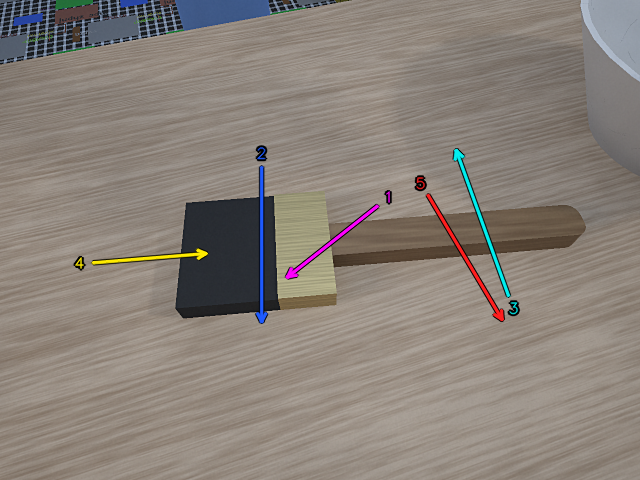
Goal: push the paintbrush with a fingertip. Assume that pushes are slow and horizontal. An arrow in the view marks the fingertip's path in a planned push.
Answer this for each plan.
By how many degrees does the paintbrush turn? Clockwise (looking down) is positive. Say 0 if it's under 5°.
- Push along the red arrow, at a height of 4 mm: 30
